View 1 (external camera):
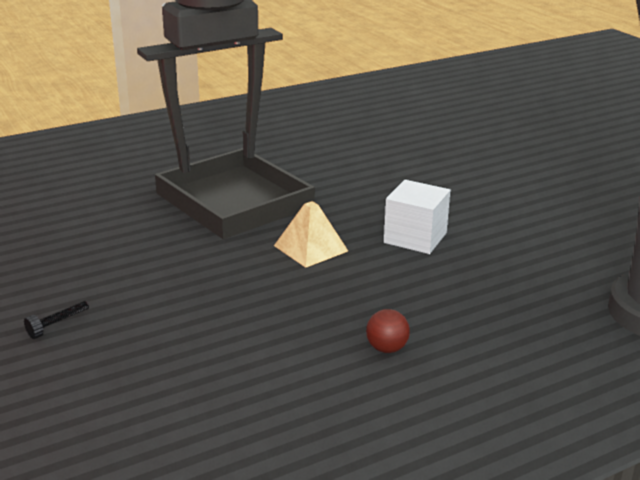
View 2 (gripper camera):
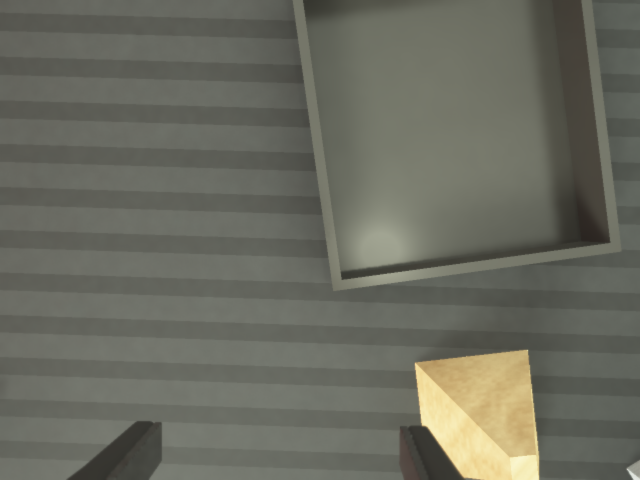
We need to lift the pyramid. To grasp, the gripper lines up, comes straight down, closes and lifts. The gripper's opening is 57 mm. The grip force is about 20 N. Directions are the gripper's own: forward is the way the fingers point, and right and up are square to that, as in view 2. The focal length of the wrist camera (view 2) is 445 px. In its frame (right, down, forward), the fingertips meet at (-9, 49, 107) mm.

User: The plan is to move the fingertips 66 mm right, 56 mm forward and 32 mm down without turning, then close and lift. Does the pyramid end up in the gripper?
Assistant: Yes
